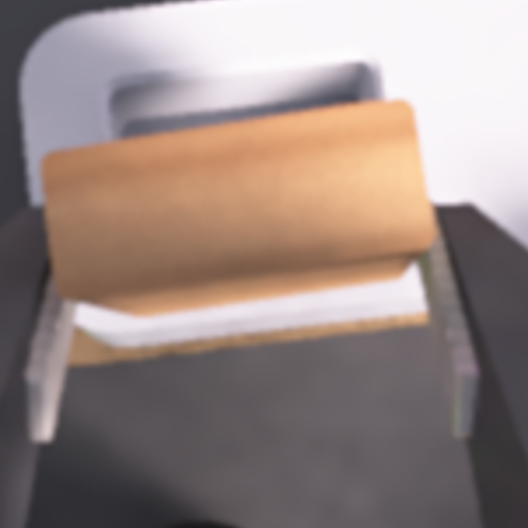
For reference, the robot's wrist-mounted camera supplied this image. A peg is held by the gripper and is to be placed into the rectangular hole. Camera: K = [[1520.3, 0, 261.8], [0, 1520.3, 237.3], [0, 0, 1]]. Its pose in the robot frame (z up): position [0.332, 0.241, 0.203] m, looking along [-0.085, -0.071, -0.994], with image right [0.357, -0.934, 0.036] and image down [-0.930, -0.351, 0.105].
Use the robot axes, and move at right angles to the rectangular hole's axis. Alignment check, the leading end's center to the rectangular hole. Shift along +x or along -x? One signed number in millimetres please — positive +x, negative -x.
14

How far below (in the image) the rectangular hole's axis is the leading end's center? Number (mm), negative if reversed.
16

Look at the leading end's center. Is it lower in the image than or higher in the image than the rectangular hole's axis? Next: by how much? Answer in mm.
16 mm lower

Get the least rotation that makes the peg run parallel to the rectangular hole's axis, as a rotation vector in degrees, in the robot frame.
[1, 4, -1]

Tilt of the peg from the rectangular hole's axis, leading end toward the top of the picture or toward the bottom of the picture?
up

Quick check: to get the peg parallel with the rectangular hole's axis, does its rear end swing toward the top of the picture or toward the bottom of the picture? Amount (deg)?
4° up

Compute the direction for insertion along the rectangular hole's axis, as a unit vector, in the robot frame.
[-0.23, -0.12, -0.97]

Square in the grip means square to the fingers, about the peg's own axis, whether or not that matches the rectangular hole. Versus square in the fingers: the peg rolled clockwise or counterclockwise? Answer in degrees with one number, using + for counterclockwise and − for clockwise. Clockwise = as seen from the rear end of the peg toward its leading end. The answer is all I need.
8

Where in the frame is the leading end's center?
[261, 244]

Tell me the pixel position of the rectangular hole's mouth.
[246, 126]

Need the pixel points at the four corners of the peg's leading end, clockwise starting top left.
[115, 210], [390, 168], [407, 279], [131, 320]

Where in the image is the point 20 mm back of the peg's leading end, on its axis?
[251, 227]

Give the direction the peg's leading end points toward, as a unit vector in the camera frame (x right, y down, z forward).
[0.04, 0.08, 1.00]

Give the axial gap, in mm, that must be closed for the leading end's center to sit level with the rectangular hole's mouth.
Unclear from nearly end-on: roughly 0 to 19 mm. A look from the side would help.

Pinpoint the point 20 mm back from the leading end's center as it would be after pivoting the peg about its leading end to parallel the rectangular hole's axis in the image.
[262, 213]

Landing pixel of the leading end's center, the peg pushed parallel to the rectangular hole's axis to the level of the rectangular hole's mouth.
[260, 260]
